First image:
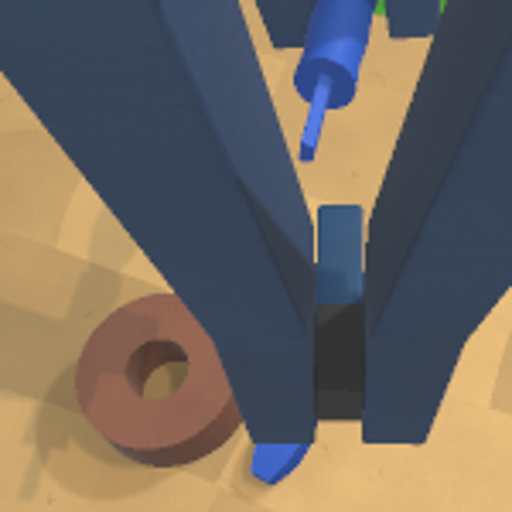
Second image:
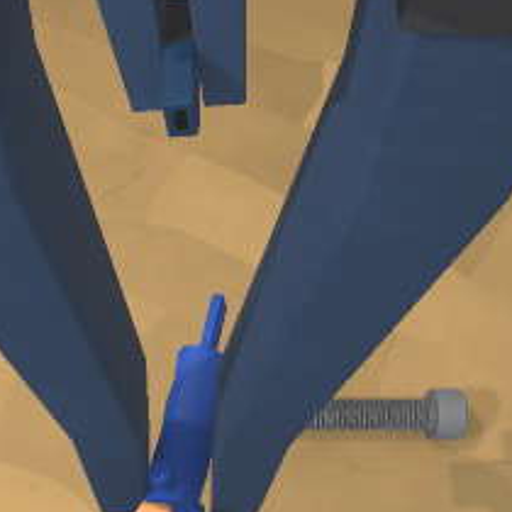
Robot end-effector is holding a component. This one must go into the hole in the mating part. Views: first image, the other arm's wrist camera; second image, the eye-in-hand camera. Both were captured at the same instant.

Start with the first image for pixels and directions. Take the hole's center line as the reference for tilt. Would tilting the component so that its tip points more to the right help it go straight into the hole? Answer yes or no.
yes

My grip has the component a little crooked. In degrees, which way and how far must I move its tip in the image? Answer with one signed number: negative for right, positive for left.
-11°

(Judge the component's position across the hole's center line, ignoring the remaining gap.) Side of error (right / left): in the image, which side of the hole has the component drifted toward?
Left

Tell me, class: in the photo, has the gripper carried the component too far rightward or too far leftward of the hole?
It has carried it too far leftward.

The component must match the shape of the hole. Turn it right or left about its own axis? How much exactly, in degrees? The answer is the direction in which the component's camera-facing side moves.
Can't tell exactly from this view: somewhere between 26 deg left and 1 deg right. I'd look again from closer, or from another side.

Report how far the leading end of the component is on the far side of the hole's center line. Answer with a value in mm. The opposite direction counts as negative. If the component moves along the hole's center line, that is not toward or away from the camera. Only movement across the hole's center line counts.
+18.4

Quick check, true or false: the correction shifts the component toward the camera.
True

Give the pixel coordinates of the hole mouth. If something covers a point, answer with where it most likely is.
[340, 221]

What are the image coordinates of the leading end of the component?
[306, 153]

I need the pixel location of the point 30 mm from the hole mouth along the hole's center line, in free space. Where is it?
[341, 23]

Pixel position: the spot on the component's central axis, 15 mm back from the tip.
[328, 69]

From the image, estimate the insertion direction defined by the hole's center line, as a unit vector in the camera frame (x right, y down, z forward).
[0.01, 0.90, -0.44]

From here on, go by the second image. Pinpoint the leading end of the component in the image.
[219, 300]

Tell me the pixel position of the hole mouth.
[180, 121]

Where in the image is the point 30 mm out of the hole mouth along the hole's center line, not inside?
[176, 276]

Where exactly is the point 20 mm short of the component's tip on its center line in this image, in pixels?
[195, 403]

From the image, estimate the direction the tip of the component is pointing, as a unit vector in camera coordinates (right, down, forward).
[0.21, -0.91, 0.35]

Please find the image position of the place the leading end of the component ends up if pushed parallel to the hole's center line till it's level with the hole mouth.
[220, 192]

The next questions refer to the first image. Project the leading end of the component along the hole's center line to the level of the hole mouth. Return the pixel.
[303, 297]

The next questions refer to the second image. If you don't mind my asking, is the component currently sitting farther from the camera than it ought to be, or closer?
farther
